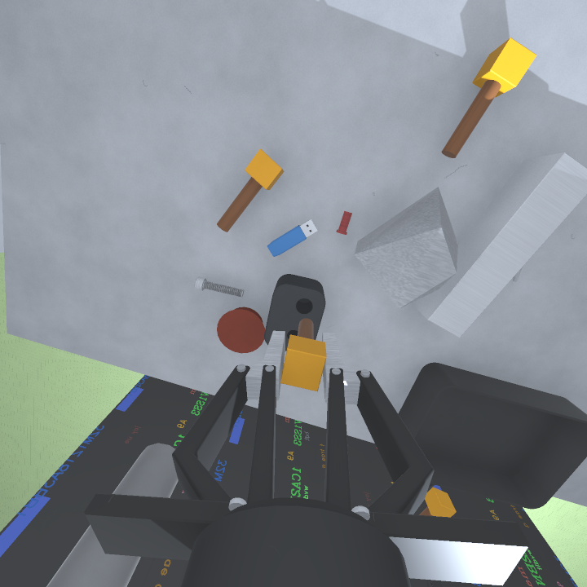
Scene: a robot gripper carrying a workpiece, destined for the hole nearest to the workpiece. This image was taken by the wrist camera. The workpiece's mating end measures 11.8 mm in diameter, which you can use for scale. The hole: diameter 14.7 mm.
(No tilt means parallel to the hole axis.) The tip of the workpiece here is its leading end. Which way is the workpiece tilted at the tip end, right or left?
Right
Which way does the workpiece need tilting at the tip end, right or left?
Left
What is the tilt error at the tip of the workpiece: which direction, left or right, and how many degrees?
Right, 2°
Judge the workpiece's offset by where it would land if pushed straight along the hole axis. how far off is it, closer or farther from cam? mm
farther, 7.7 mm
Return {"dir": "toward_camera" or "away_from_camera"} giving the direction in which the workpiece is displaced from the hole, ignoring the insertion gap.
{"dir": "away_from_camera"}
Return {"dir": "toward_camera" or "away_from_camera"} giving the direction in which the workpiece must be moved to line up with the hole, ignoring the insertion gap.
{"dir": "toward_camera"}
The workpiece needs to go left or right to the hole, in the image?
Left
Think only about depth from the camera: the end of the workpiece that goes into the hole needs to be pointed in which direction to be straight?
Toward the camera
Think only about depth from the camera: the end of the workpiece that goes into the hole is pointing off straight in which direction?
Away from the camera
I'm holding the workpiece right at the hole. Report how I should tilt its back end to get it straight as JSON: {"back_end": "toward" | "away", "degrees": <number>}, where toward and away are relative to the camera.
{"back_end": "away", "degrees": 5}
